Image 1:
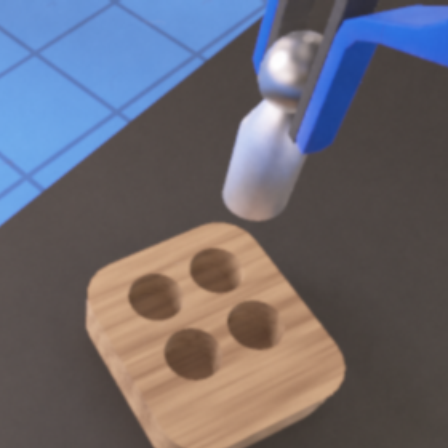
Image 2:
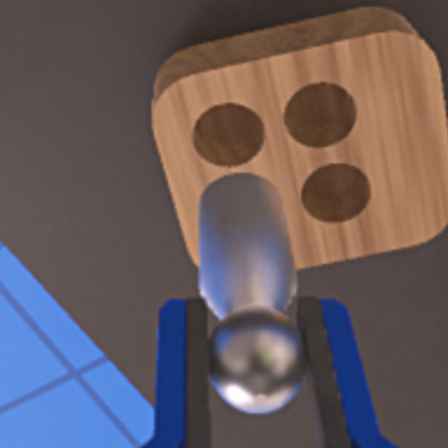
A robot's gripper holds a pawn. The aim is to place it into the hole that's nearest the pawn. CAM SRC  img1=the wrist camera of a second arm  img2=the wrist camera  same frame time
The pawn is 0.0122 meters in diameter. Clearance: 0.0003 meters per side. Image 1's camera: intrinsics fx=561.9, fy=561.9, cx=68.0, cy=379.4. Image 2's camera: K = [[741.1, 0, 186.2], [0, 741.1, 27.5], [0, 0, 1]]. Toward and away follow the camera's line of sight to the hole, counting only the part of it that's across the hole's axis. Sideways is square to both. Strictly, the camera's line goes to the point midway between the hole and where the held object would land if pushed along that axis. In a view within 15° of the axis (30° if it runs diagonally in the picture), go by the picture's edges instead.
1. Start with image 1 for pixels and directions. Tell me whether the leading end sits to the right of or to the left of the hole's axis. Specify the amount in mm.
2 mm right

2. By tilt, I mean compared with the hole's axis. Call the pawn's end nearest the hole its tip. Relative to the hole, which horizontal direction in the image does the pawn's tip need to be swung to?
Left
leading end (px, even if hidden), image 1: [254, 197]
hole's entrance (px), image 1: [216, 270]
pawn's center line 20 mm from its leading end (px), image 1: [283, 110]
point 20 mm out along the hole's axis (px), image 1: [239, 212]
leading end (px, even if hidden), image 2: [240, 205]
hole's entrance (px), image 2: [228, 135]
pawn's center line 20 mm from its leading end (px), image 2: [251, 311]
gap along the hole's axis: 24 mm
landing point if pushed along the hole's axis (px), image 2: [229, 126]
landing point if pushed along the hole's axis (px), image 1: [224, 268]
